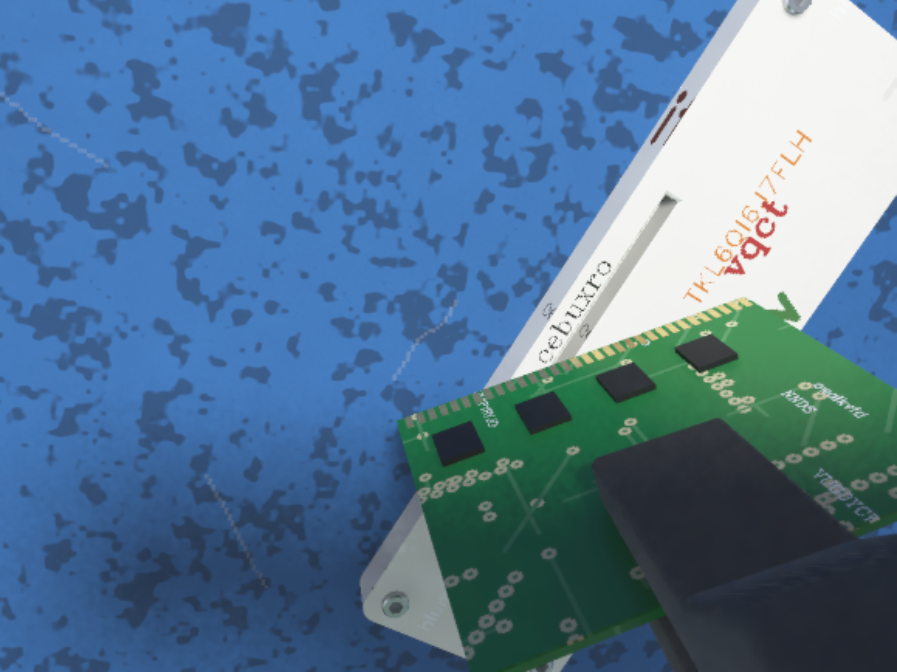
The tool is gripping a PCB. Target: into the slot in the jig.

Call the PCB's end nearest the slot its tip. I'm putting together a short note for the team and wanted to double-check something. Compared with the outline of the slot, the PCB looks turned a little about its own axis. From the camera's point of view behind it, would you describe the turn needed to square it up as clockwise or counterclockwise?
Counterclockwise

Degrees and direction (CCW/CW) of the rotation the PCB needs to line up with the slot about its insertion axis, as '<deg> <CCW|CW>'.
42 CCW

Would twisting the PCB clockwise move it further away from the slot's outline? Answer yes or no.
Yes

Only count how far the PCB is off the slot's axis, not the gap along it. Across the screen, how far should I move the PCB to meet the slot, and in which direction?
2 mm to the right

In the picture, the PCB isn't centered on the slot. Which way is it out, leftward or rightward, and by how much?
Leftward, 2 mm

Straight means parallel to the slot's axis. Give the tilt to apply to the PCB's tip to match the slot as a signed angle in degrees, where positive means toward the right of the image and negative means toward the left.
+2°

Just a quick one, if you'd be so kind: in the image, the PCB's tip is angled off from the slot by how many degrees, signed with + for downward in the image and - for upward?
-2°

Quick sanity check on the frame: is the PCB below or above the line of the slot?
Above

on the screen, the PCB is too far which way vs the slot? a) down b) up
b
